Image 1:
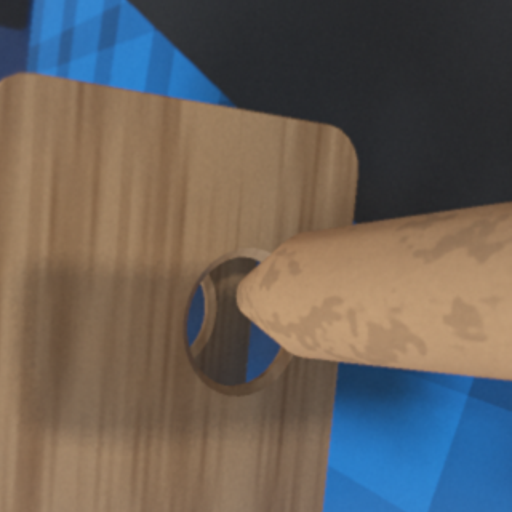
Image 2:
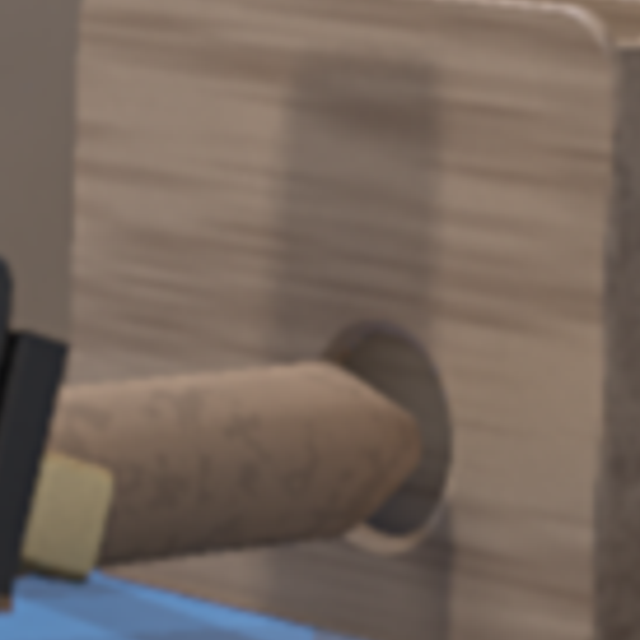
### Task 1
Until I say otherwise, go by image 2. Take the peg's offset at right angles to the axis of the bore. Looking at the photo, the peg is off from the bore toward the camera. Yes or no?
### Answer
Yes
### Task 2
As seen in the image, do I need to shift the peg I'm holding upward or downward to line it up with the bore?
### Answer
upward
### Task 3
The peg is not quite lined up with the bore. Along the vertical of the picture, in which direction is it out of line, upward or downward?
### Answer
Downward
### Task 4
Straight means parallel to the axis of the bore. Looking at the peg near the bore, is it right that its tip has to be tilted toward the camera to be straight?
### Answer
Yes
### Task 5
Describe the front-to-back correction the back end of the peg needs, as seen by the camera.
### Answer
Leaning away from the camera
